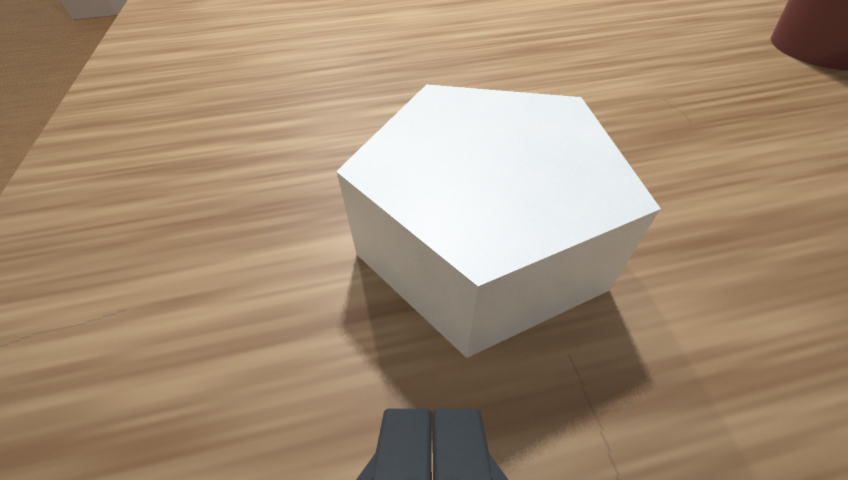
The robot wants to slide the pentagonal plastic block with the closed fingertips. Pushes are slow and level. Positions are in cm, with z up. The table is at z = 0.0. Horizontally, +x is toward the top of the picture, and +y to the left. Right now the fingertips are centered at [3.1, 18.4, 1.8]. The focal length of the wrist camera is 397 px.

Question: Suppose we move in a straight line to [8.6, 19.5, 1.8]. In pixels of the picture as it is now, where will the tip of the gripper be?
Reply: [392, 223]

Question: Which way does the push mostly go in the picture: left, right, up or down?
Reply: up

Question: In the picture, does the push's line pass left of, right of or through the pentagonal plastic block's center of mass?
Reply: Left of it

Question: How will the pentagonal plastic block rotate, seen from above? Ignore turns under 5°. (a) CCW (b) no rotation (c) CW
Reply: c

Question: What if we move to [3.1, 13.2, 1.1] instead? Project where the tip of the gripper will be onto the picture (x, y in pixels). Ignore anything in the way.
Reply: [676, 431]

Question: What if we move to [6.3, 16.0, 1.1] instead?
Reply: [520, 301]
